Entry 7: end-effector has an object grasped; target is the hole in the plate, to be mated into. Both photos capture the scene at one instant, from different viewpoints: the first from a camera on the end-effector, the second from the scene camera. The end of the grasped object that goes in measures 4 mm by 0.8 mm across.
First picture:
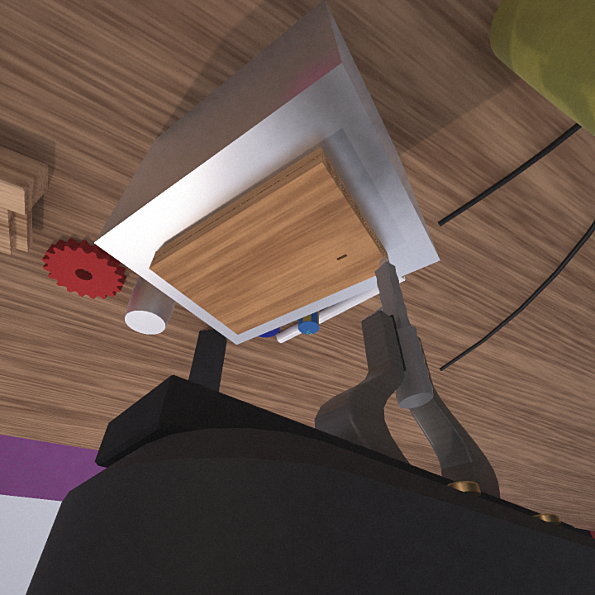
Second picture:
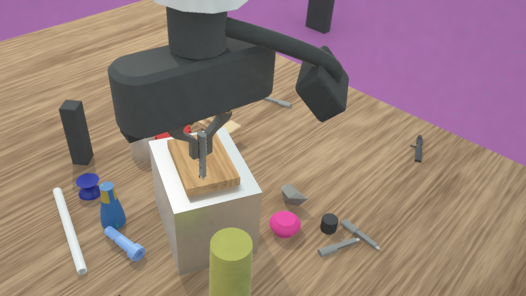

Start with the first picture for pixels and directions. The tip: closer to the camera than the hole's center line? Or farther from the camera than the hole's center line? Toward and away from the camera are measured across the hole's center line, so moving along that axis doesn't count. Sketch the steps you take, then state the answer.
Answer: The first picture: tip at (382, 258), hole at (342, 257)
The second picture: tip at (202, 179), hole at (199, 176)
Let g be the gap along the axis, d the offset away from the first picture's camera, and s the offset to the right in the first picture
s ≈ 14.0 mm
In the first picture it looks 2.4 mm out along the axis: 0.67 g + 0.74 d - 0.06 s = 2.4
In the second picture it looks 3.0 mm across the axis (right is positive): -1.0 d - 0.07 s = 3.0
Solving: g = 9.2 mm, d = -4.0 mm
Final answer: closer
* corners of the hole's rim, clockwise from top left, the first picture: (336, 258), (346, 254), (347, 256), (337, 260)
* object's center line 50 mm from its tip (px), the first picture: (413, 391)
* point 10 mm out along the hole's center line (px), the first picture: (344, 276)
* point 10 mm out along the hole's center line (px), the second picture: (199, 168)
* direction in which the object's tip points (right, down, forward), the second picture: [-0.06, 0.78, 0.62]
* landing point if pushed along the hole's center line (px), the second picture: (203, 186)
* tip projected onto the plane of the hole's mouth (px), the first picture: (378, 242)
